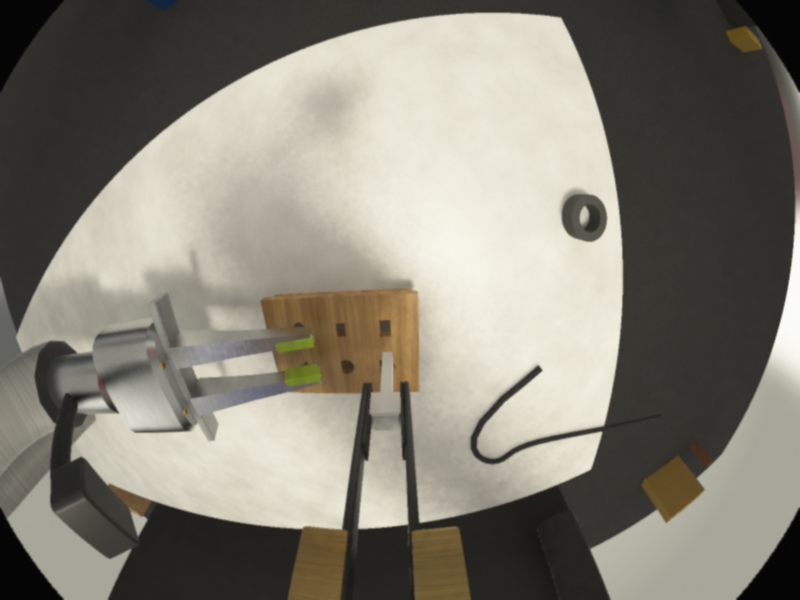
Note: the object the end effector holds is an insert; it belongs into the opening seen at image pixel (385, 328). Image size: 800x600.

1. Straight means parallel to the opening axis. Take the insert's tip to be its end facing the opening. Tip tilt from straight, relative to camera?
10° toward the camera.
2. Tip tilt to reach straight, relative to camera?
10° away from the camera.
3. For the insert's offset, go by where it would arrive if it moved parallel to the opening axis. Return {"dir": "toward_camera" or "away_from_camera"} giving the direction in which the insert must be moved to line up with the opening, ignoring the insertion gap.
{"dir": "toward_camera"}
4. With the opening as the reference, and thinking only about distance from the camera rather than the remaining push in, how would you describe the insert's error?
Further from the camera than the target
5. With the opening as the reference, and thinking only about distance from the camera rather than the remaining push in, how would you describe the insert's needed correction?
Closer to the camera
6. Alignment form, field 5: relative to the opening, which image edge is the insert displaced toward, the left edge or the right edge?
Right edge
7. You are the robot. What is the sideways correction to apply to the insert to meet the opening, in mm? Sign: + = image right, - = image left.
-3 mm
